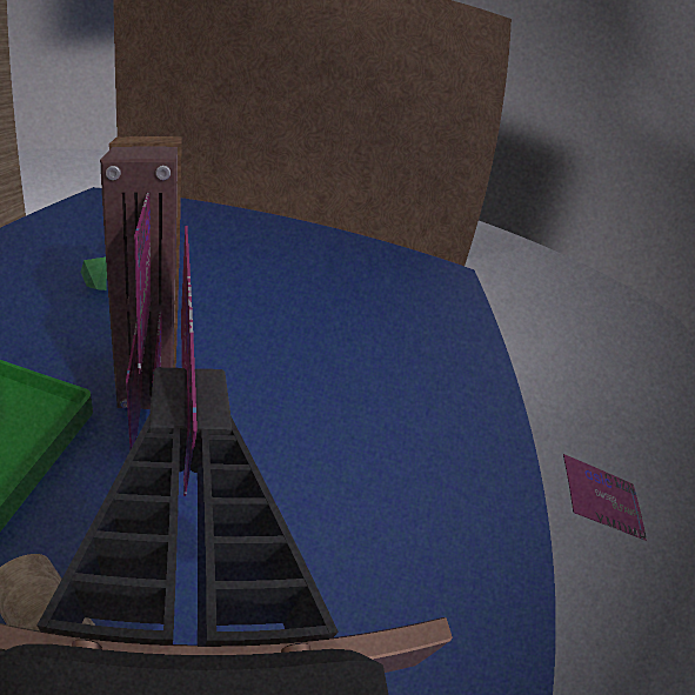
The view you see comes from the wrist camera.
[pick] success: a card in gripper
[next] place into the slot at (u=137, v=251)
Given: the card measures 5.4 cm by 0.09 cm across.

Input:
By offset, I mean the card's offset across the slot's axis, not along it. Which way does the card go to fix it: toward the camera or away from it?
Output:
Toward the camera, 5 mm.
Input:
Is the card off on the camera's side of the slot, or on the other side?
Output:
the other side
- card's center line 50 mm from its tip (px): [187, 373]
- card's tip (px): [183, 276]
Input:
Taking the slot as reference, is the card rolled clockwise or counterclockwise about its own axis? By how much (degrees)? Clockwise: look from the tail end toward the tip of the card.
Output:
0.0°
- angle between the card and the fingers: 21.2°
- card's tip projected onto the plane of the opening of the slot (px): [183, 267]
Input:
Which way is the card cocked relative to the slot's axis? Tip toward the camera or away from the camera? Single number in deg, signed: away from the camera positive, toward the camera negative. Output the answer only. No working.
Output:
-15.9
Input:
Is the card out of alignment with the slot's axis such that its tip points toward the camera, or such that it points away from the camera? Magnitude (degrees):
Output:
toward, 15.9°
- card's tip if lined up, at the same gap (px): [135, 260]
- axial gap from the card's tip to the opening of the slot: 10 mm
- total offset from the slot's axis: 22 mm
